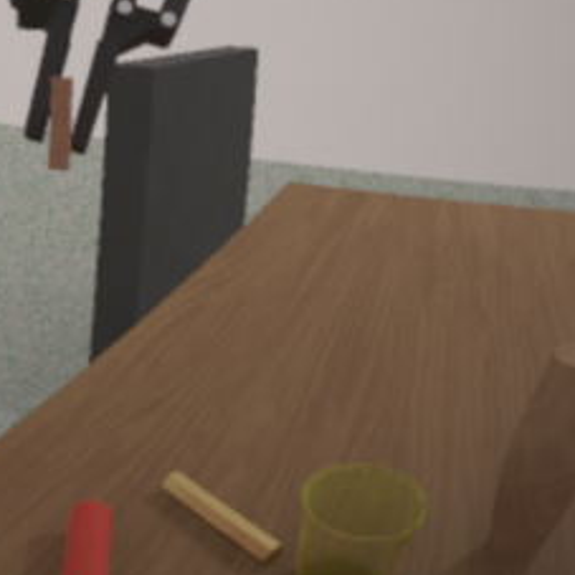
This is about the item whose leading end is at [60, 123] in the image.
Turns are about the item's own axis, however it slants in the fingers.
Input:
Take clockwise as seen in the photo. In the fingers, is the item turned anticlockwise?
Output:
yes
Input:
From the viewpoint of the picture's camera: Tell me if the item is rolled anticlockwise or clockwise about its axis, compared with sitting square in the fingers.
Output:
anticlockwise
